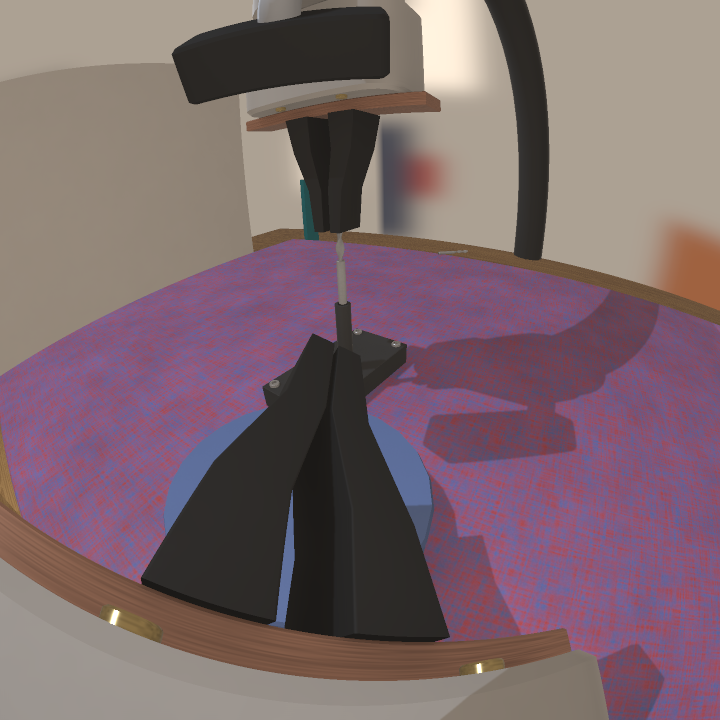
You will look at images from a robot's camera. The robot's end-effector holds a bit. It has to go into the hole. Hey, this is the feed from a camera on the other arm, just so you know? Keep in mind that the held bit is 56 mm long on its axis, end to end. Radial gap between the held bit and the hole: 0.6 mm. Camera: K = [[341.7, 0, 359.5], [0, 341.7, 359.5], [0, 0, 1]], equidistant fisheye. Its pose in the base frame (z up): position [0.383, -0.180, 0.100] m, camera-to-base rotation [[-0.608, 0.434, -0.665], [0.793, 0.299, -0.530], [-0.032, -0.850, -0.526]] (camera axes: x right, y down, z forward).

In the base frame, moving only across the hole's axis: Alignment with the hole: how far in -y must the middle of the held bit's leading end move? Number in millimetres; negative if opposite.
0

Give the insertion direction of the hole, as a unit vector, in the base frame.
[0.00, 0.00, -1.00]

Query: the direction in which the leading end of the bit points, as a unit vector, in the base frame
[0.00, 0.00, -1.00]

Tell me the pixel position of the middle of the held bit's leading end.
(343, 303)

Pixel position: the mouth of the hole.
(342, 303)

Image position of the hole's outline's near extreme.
(342, 305)

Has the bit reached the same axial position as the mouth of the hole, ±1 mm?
Yes

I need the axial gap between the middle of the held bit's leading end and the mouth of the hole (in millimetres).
0 mm

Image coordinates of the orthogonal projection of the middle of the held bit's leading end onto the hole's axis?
(342, 303)

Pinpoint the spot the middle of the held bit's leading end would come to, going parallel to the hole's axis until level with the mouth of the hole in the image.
(343, 303)

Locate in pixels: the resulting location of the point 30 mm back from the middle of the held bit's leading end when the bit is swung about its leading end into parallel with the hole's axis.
(340, 251)
